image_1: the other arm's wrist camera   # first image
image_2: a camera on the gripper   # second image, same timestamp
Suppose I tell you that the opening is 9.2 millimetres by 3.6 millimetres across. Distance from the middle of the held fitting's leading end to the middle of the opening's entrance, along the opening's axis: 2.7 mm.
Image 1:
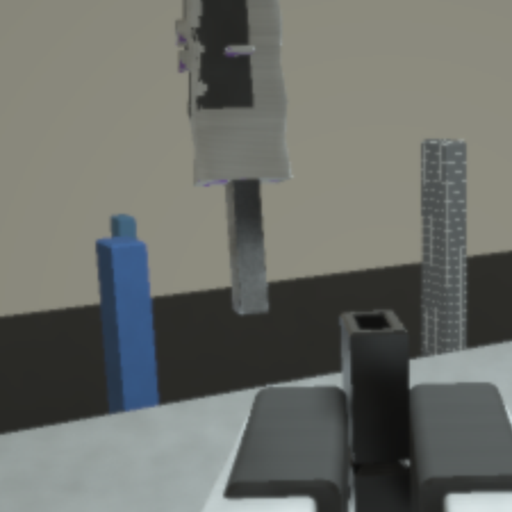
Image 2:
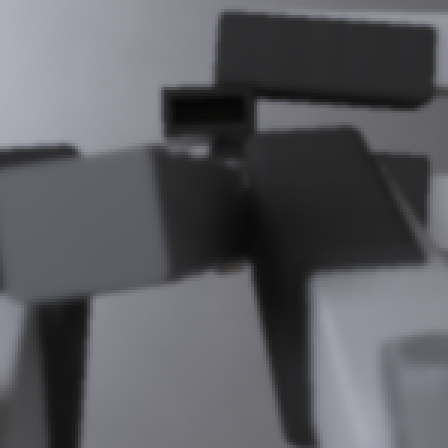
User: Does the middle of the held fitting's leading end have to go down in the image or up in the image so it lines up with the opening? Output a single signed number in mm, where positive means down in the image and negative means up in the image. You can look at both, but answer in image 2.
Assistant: -13.7
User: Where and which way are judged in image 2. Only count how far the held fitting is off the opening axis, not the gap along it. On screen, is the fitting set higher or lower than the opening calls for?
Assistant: lower
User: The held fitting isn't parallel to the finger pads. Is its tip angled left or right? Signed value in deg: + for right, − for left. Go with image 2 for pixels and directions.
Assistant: 10
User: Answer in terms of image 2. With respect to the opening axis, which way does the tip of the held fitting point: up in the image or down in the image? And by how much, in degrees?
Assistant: up, 1°
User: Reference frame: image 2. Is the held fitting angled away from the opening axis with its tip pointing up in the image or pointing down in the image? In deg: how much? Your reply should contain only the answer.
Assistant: up, 1°
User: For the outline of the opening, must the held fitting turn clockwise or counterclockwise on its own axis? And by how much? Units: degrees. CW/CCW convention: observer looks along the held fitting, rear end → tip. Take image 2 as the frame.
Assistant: clockwise, 7°
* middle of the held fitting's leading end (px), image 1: (250, 311)
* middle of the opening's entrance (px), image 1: (372, 320)
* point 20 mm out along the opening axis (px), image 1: (367, 144)
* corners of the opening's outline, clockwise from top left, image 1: (353, 313), (383, 312), (393, 328), (361, 330)
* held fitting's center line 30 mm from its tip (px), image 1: (231, 29)
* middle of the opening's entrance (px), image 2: (209, 109)
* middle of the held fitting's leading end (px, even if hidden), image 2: (251, 217)
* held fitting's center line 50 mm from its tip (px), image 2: (189, 219)
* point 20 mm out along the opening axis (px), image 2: (206, 94)
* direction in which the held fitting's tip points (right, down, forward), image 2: [0.15, 0.11, 0.98]
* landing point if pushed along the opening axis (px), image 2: (251, 217)
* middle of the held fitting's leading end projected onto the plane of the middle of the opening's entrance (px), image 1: (251, 335)
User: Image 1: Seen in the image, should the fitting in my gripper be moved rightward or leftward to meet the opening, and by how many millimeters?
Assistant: Rightward, 13.6 mm
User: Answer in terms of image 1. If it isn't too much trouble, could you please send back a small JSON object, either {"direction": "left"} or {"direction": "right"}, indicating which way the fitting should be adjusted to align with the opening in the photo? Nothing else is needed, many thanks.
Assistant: {"direction": "right"}
